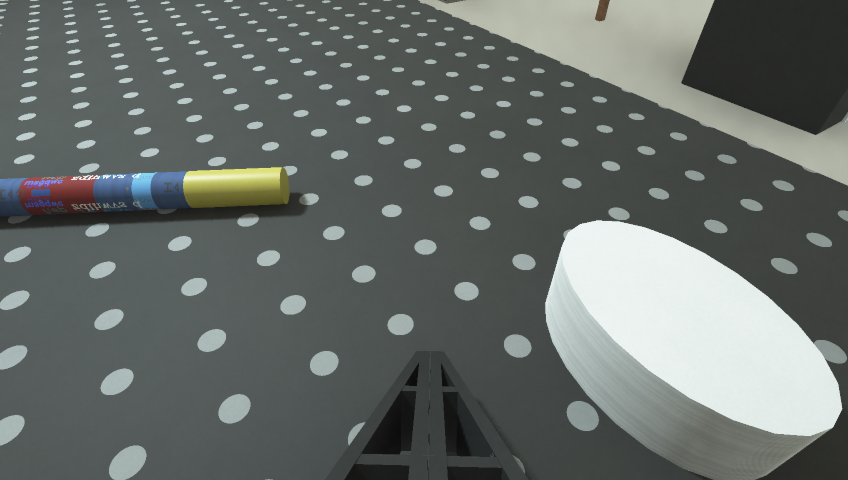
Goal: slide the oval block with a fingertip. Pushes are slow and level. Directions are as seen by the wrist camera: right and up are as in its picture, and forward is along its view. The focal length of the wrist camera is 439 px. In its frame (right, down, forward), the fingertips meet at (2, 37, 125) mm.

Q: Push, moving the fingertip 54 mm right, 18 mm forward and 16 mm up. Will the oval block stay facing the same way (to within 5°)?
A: No
